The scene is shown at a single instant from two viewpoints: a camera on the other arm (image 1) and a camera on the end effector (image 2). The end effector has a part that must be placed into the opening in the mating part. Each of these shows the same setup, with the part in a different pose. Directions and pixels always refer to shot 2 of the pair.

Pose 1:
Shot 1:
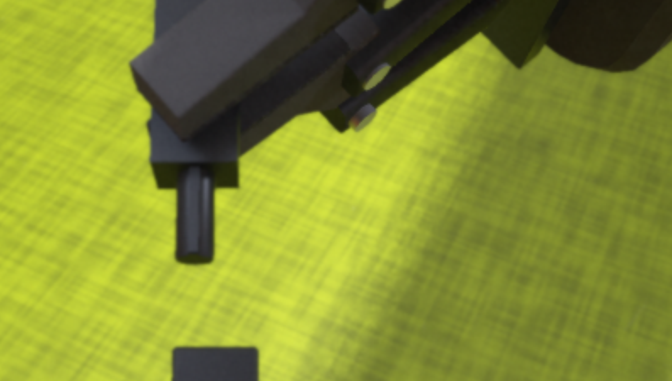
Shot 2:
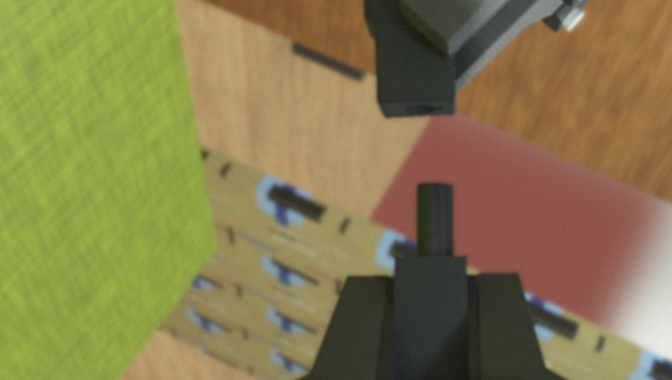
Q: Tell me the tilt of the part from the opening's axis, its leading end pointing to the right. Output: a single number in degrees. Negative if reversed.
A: 2
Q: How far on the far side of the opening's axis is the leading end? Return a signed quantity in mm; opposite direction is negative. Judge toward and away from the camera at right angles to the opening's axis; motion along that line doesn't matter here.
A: 2.6
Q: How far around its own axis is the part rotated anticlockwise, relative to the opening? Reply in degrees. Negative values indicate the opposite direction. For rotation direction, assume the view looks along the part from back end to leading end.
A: 0
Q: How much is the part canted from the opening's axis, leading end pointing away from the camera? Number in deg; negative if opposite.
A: 0

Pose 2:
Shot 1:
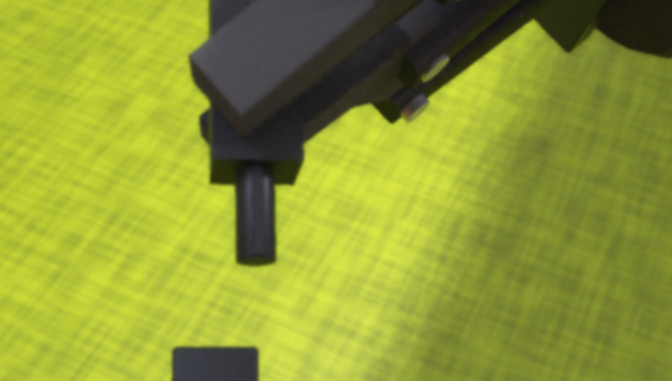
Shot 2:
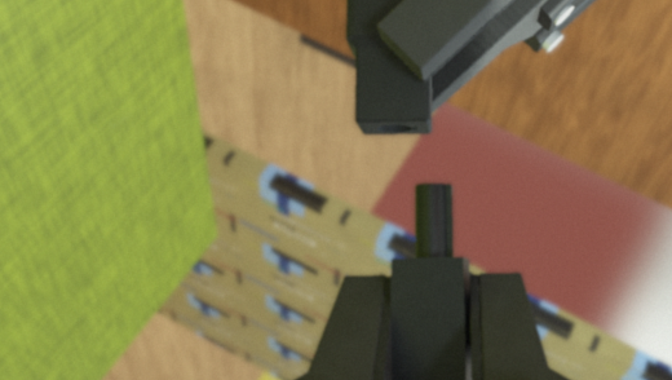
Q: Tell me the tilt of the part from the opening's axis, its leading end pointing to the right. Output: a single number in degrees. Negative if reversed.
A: 0
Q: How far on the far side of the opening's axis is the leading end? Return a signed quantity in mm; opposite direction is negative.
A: -4.8
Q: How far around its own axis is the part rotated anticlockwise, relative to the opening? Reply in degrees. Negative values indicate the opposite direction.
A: 5
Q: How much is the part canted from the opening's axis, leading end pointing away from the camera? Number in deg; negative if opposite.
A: -1
